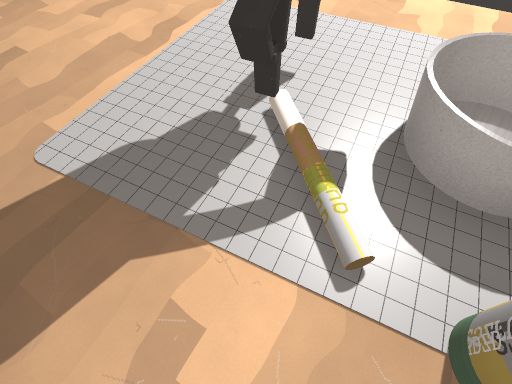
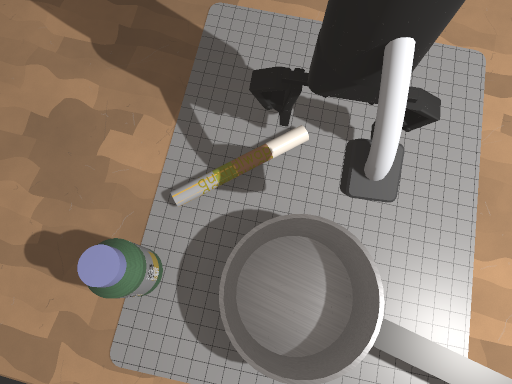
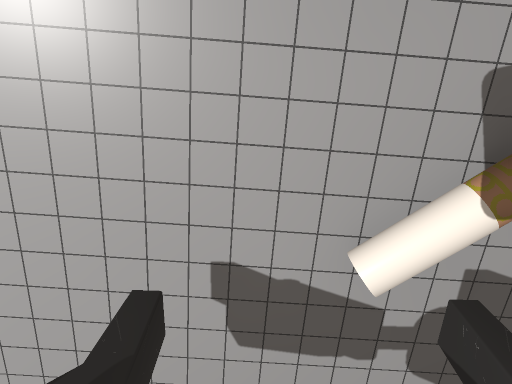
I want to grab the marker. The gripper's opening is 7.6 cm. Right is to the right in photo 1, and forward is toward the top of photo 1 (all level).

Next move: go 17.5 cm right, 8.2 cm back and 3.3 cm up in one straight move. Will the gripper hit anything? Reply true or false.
true
